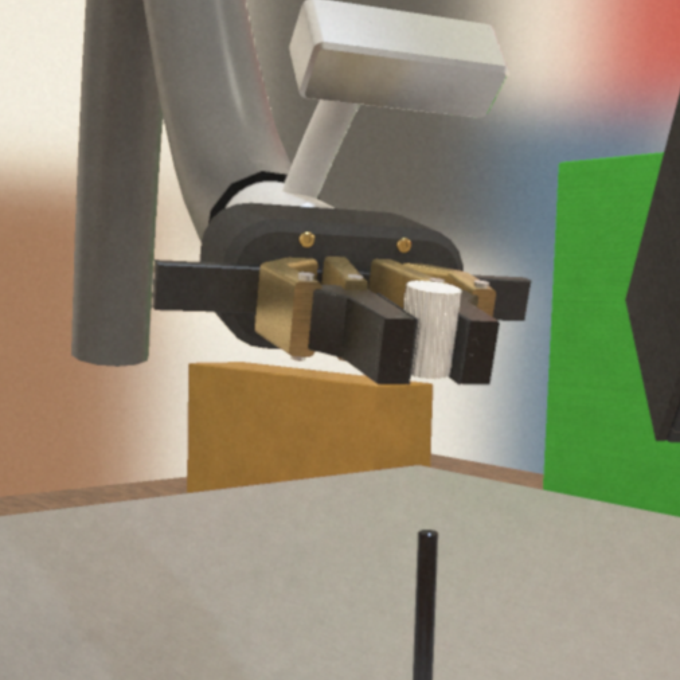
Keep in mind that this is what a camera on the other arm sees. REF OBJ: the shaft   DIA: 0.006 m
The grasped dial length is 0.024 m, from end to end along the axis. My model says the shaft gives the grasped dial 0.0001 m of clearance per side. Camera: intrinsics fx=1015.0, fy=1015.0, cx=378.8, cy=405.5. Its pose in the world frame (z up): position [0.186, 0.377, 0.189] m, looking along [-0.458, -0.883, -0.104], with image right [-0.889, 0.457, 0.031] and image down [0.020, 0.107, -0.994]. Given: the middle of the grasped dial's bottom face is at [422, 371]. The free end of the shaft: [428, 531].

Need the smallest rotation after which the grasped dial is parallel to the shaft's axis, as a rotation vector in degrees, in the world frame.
[13, -1, 0]

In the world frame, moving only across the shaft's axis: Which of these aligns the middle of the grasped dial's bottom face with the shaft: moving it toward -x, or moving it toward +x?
-x

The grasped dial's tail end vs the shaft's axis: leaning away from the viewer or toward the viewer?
toward

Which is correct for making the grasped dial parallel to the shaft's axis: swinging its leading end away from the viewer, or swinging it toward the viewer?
toward

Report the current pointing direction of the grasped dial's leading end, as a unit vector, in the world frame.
[-0.02, -0.22, -0.97]

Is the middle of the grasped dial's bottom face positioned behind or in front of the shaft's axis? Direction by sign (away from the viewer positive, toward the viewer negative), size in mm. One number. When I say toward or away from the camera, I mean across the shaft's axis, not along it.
-1.4

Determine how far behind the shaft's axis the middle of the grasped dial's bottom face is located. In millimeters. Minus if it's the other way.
-1.4

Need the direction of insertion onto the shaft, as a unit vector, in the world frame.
[0.00, 0.00, -1.00]

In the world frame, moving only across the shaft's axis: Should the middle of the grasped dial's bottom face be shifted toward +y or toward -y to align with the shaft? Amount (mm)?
+y, 0.4 mm

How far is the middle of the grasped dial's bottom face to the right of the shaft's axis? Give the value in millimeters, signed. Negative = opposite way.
-3.2

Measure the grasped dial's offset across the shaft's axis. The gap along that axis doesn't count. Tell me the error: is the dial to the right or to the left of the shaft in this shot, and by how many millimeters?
To the left, 3.2 millimeters

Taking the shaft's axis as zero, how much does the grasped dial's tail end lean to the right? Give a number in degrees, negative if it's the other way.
5.6
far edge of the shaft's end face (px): [428, 529]
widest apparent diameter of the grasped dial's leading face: 49 px
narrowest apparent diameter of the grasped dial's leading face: 13 px
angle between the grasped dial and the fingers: 90.0 degrees
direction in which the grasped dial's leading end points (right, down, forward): [-0.12, 0.94, 0.31]
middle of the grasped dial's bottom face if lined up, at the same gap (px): [434, 371]
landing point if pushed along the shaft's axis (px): [416, 532]
